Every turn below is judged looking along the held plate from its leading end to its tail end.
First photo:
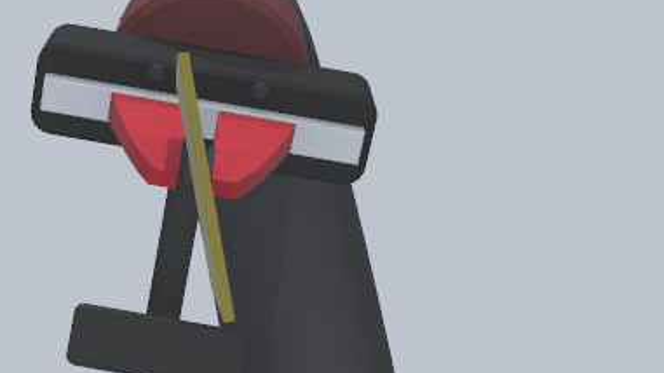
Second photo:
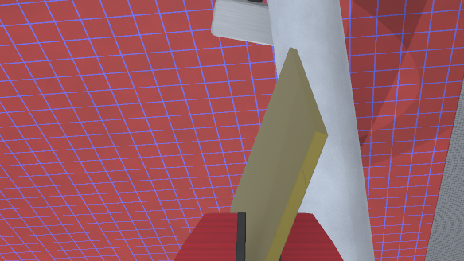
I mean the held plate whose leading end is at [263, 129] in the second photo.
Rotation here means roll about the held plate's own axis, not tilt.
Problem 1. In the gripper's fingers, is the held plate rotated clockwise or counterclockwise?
counterclockwise
